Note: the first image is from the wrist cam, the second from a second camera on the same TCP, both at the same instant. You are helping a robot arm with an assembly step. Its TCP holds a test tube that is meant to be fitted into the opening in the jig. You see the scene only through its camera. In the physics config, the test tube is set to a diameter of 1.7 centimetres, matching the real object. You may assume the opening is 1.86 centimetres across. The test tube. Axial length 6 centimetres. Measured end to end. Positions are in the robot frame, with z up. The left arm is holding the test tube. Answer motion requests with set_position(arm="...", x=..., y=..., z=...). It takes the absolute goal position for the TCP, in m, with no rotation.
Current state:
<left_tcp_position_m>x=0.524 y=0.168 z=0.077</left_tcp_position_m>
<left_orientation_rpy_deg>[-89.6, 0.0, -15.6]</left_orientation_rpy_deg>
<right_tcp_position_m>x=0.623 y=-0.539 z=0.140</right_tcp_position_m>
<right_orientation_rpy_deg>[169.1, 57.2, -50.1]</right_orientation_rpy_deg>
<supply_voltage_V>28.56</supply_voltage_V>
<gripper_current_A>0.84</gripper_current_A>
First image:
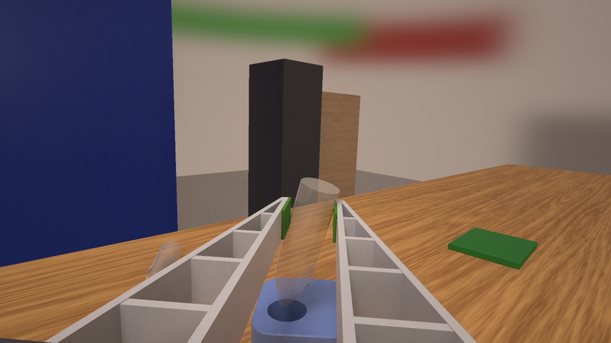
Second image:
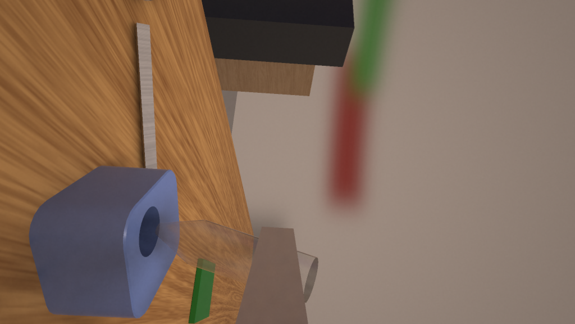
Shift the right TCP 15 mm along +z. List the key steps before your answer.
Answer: Now at x=0.623 y=-0.539 z=0.140
Move by x=0.000 y=0.000 z=0.015
x: 0.623 + 0.000 = 0.623
y: -0.539 + 0.000 = -0.539
z: 0.140 + 0.015 = 0.155
Answer: set_position(arm="right", x=0.623, y=-0.539, z=0.155)
